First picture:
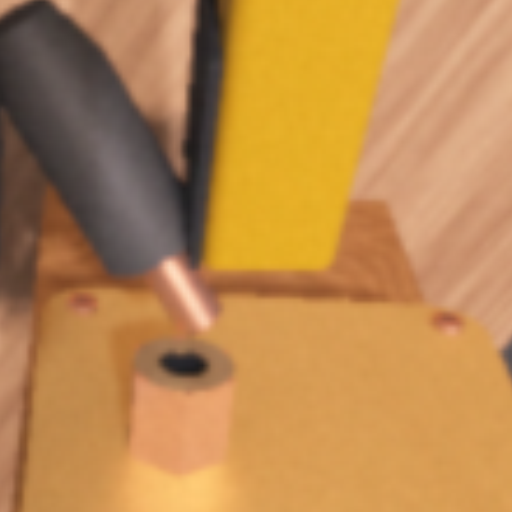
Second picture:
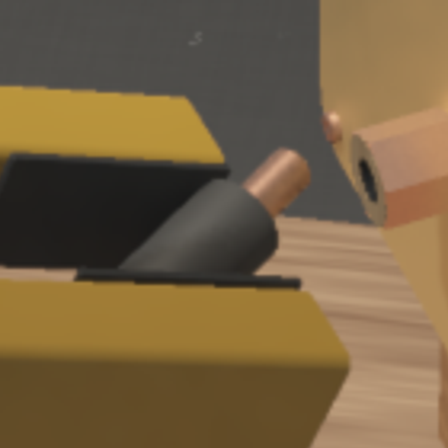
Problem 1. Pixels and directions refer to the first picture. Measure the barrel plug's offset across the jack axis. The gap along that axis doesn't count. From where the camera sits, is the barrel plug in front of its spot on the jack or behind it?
in front
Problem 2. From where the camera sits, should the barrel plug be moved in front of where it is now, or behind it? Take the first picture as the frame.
behind
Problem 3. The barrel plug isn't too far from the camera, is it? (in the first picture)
No, it isn't.
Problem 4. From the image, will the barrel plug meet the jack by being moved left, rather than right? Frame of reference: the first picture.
Yes
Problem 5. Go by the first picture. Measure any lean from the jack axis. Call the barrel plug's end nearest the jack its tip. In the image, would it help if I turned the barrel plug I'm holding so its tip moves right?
No
